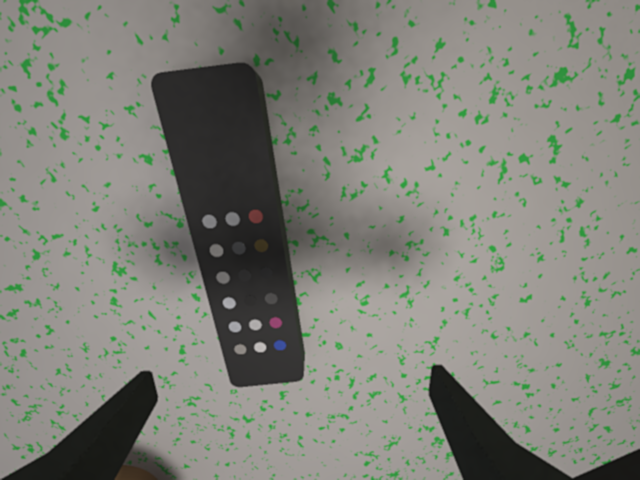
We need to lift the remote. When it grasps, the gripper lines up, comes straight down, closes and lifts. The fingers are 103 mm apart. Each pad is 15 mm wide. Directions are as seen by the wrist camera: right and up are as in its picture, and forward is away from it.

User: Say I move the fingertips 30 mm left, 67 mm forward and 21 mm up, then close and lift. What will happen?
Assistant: It's held firmly, and lifts cleanly.
